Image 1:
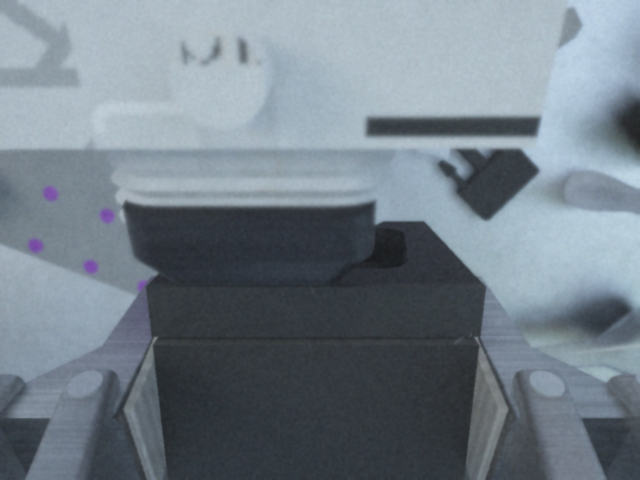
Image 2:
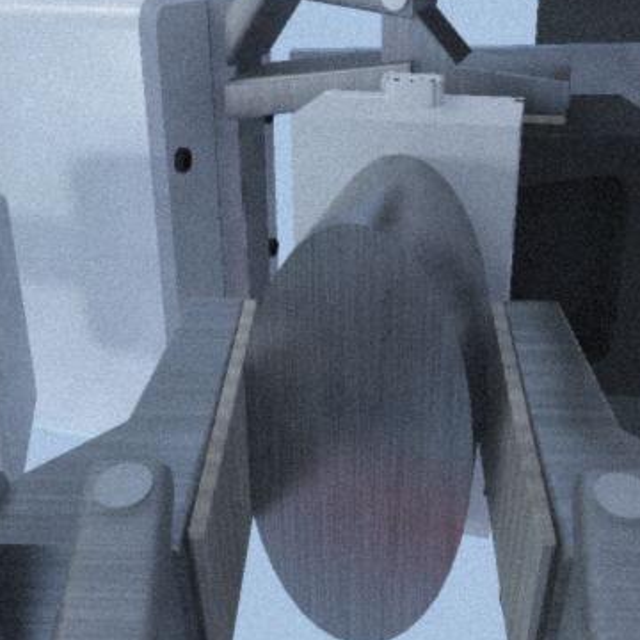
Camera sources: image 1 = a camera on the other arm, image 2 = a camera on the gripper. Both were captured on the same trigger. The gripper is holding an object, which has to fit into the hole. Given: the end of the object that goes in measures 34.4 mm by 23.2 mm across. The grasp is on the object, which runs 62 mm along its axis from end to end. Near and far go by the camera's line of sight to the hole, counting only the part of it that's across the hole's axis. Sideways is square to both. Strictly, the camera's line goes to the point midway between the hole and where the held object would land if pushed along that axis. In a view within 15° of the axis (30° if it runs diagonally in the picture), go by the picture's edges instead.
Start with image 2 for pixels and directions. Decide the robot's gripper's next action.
Tilt the object's tail end 10° right and 4° away from the camera, pivoting on its leading end. Move the object 17 mm right and 15 mm away from the camera. Then push it straight in.
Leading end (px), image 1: (262, 251)
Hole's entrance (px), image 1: (316, 245)
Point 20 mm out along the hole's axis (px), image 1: (316, 138)
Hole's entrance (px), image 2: (548, 273)
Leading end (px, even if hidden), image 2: (433, 243)
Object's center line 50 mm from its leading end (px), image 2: (376, 394)
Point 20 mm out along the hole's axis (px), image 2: (573, 323)
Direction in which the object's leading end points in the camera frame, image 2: [0.23, -0.34, 0.91]
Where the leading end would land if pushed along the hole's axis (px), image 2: (431, 232)
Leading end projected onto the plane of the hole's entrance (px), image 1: (263, 287)
